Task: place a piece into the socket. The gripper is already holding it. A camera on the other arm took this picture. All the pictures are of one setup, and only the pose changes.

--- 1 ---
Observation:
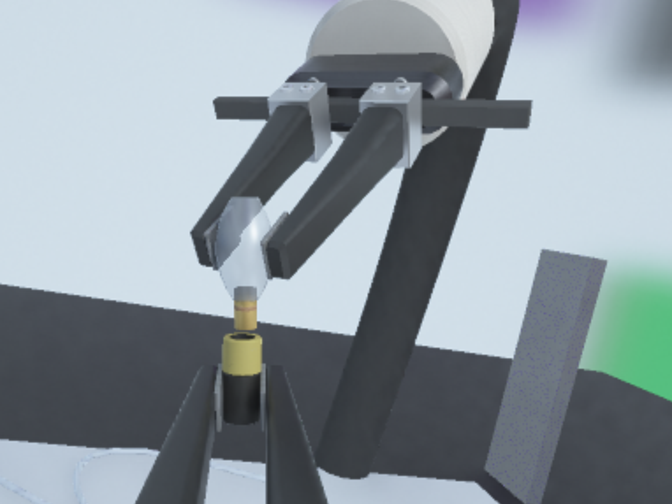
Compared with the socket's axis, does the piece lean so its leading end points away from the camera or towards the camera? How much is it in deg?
Away, 2.2°

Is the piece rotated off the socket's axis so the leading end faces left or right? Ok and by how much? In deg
Right, 1.5°

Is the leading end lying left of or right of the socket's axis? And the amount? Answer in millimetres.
Right, 1 mm

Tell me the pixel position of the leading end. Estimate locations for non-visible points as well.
(245, 327)

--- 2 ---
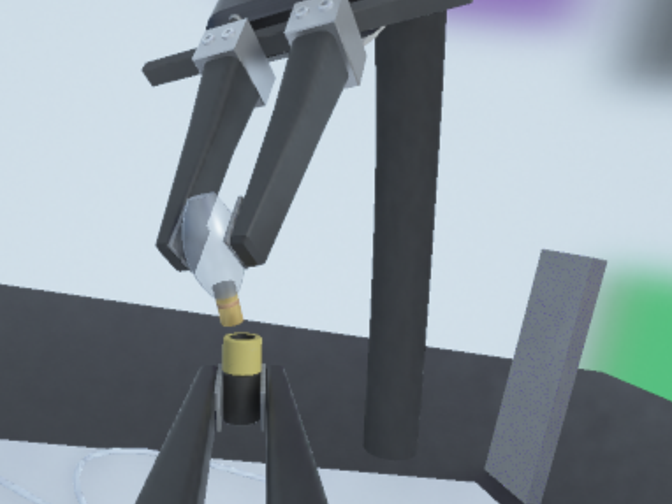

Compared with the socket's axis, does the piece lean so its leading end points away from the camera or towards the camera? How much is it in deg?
Away, 9.0°

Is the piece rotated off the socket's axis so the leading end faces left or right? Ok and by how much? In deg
Right, 13.6°

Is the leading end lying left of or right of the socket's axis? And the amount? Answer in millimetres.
Left, 3 mm

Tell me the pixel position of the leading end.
(232, 322)

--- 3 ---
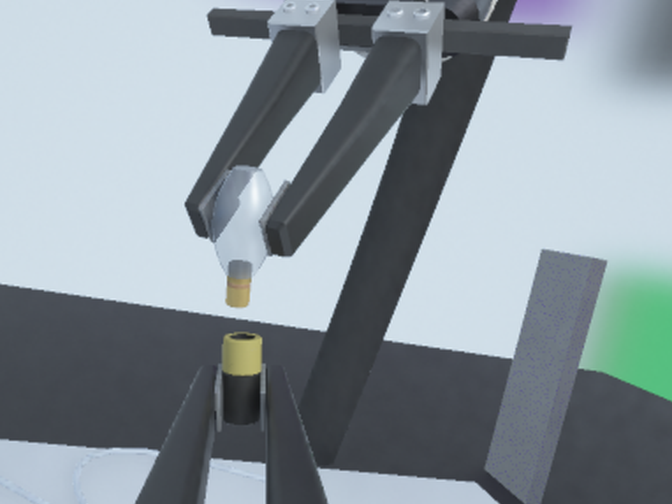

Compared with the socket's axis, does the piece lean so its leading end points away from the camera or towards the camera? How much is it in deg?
Away, 11.9°

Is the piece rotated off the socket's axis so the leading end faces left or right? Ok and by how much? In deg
Left, 3.7°

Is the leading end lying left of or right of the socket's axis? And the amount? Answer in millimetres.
Left, 2 mm

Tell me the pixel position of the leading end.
(237, 303)

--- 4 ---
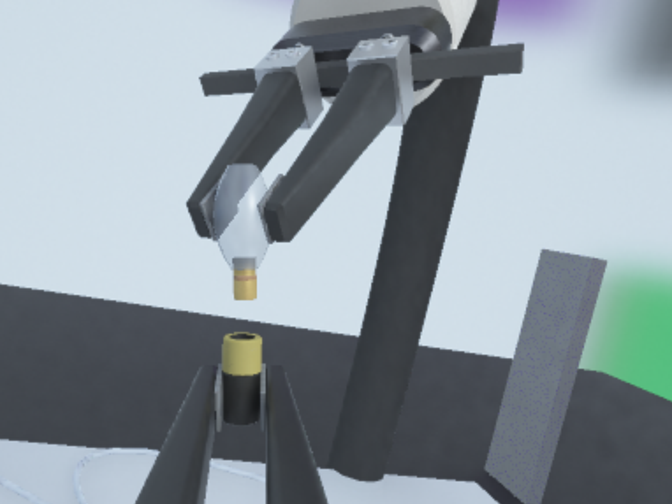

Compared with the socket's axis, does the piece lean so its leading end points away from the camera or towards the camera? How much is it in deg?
Towards, 1.7°

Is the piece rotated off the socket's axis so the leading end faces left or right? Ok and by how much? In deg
Right, 2.4°

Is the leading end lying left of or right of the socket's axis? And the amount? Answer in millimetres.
Right, 1 mm

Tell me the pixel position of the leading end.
(245, 298)

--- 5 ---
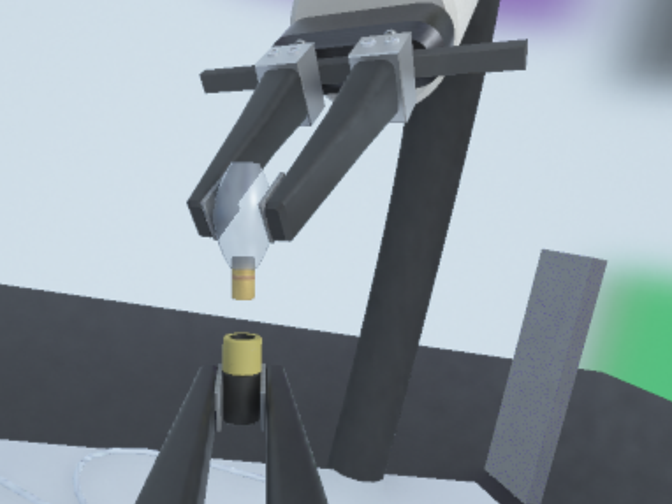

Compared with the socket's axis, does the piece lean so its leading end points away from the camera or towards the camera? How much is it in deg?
Towards, 0.1°

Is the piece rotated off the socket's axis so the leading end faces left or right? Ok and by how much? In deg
0.0°

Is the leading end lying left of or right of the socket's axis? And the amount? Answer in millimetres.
0 mm

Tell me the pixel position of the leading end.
(243, 298)

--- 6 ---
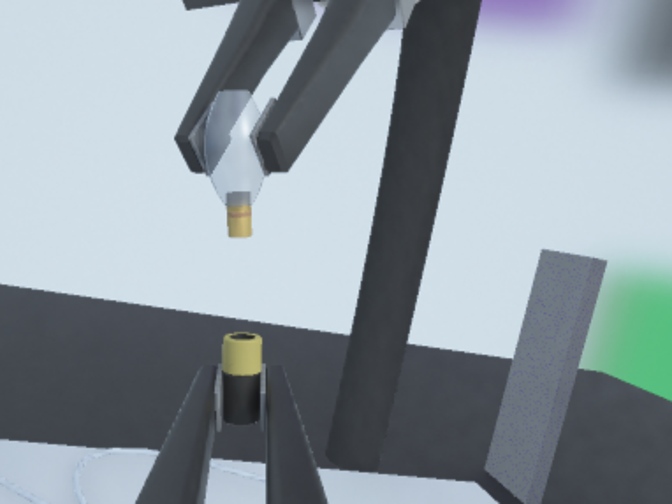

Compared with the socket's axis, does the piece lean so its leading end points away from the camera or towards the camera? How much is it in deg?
Away, 6.4°

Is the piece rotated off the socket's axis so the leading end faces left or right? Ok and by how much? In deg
Right, 3.3°

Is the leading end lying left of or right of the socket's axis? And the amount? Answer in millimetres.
Left, 1 mm

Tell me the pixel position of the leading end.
(240, 236)

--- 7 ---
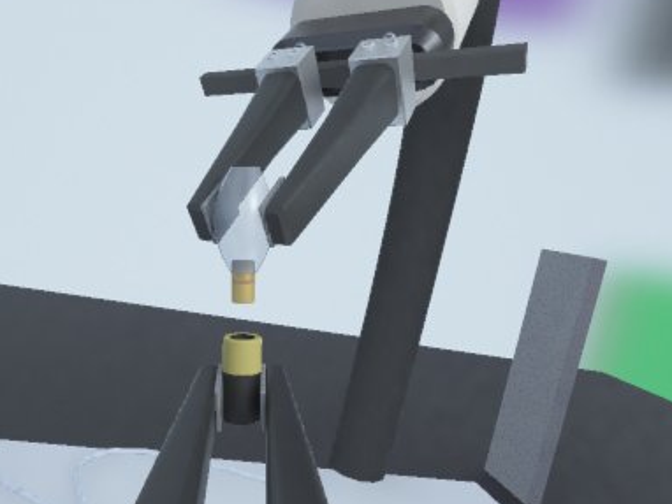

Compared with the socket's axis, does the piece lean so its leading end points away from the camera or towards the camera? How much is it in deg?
0.0°

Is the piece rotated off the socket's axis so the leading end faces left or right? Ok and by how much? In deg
0.0°

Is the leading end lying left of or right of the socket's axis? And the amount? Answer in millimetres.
0 mm

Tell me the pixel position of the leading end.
(243, 302)

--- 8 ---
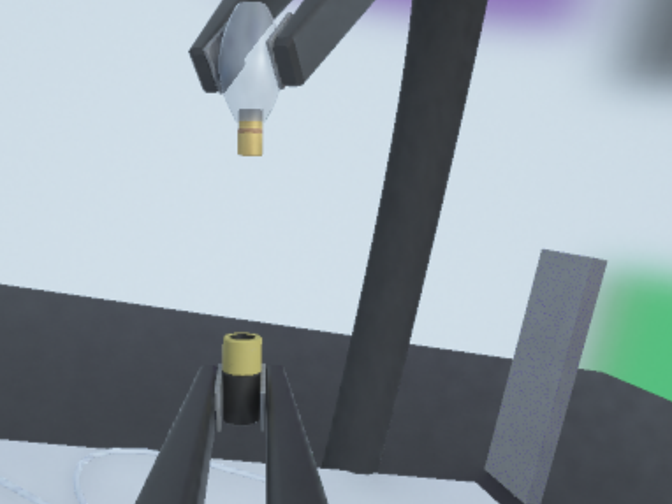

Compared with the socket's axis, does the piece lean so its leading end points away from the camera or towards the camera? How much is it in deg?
Away, 1.8°

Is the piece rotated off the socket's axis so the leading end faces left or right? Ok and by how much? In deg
Right, 0.4°

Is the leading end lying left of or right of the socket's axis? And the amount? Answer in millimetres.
Right, 1 mm

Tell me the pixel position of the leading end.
(250, 155)
